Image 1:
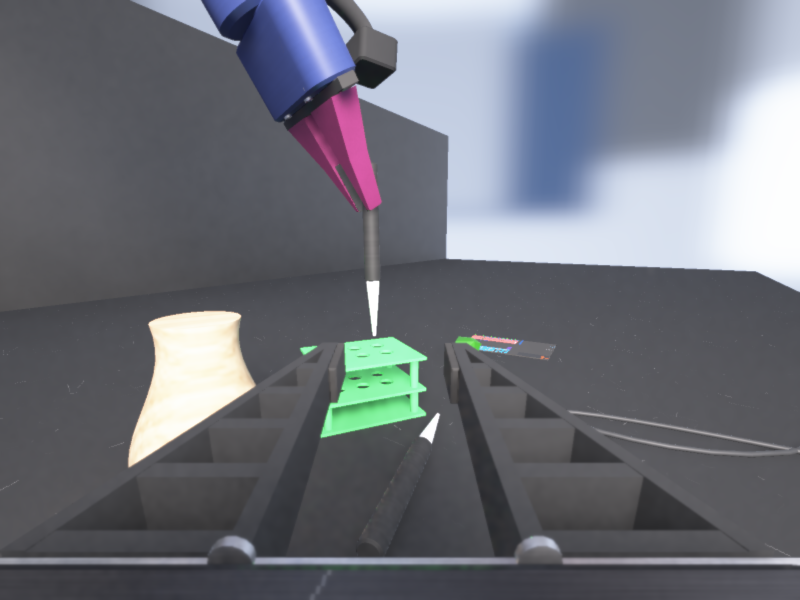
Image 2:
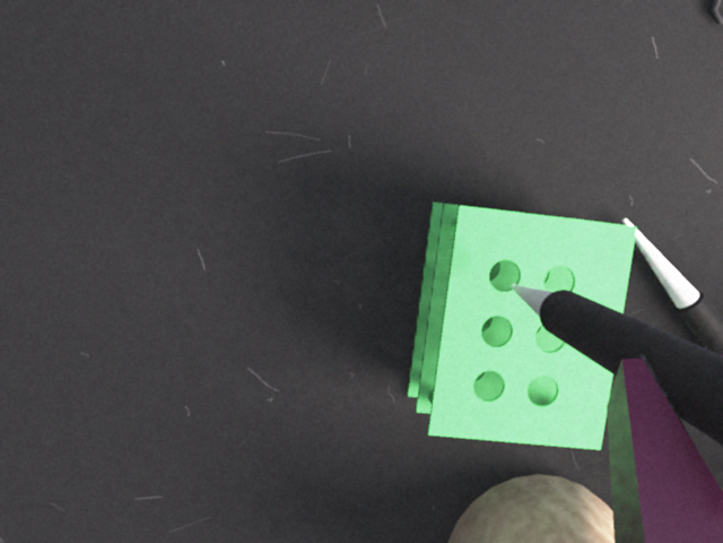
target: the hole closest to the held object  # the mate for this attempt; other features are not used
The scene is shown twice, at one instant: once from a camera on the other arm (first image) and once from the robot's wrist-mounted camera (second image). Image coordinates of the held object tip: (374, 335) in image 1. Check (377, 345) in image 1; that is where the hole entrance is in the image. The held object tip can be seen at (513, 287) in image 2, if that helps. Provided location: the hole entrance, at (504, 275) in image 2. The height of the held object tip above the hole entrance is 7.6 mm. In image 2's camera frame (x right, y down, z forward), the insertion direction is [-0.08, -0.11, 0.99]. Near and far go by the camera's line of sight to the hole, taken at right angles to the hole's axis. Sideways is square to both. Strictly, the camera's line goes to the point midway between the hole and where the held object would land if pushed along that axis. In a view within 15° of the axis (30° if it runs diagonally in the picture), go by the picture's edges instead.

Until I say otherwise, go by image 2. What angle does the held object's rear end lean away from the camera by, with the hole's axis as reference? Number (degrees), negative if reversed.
-2

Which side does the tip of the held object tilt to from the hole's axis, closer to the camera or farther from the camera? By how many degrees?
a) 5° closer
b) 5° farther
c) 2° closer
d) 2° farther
d

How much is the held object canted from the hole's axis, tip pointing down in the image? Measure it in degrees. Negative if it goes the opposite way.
-1

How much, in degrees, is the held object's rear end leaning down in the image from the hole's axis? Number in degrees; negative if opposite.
1

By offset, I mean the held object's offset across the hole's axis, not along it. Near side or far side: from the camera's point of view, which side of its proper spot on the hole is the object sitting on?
Far side

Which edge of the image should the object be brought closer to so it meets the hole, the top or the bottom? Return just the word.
top
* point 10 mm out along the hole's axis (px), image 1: (376, 331)
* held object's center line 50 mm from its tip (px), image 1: (372, 260)
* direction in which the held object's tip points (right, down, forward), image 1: [0.02, 0.99, 0.14]
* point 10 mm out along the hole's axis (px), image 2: (516, 280)
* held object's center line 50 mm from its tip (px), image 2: (584, 324)
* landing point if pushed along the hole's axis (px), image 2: (505, 283)
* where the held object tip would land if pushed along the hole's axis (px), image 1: (374, 346)
